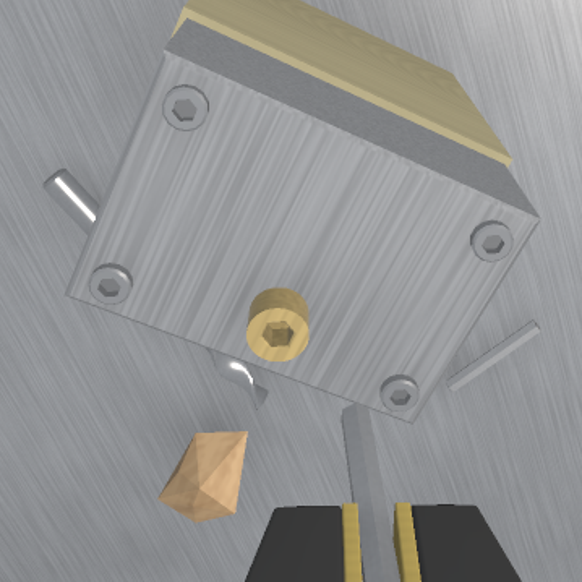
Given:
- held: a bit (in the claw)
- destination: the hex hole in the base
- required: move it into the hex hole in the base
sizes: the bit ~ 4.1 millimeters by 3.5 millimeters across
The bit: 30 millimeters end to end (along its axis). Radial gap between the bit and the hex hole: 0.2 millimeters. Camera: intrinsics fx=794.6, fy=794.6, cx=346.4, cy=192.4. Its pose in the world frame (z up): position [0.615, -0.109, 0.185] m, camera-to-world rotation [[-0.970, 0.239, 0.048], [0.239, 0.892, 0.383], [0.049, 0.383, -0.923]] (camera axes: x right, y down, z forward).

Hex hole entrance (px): (277, 335)
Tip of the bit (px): (354, 413)
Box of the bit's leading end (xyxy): [341, 401, 368, 425]
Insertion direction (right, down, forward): [-0.05, -0.38, 0.92]
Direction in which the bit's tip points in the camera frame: [-0.10, -0.42, 0.90]
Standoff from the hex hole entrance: 10.8 mm
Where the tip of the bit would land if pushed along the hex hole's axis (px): (350, 365)

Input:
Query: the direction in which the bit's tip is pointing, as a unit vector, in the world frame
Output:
[0.04, -0.05, -1.00]

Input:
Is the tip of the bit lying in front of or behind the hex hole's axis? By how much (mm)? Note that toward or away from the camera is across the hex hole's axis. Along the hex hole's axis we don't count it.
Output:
5.3 mm behind

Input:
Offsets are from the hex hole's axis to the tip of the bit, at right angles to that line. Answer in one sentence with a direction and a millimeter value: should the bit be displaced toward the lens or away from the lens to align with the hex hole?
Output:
It should be displaced 5.3 mm toward the lens.

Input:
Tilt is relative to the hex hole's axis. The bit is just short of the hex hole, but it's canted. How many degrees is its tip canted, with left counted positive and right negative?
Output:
+3°

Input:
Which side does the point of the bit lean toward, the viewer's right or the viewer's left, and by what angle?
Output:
The viewer's left, 3°

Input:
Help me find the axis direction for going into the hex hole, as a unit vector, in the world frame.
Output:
[0.00, 0.00, -1.00]

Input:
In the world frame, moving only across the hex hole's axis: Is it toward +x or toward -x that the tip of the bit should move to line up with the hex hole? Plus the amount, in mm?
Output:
8.6 mm +x

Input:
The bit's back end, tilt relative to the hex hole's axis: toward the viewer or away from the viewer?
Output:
Away

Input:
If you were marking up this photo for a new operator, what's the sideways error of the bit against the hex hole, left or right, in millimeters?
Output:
Right, 10.2 mm

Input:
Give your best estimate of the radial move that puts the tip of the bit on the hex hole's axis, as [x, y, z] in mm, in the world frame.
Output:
[8.6, -7.6, 0.0]
